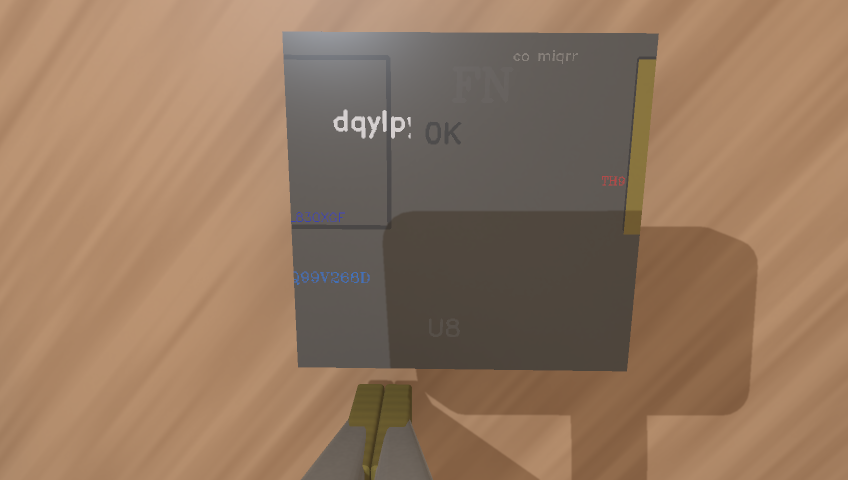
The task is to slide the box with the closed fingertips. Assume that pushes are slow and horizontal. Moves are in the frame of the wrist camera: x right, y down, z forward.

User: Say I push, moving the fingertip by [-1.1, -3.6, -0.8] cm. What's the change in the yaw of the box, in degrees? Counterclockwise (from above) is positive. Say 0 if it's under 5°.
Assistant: -27

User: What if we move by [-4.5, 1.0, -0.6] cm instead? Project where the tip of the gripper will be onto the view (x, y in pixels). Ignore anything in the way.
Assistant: [178, 476]

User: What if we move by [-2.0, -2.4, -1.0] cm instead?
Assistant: [288, 322]

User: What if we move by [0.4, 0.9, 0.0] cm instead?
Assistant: [403, 462]

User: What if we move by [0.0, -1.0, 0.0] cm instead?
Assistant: [385, 378]
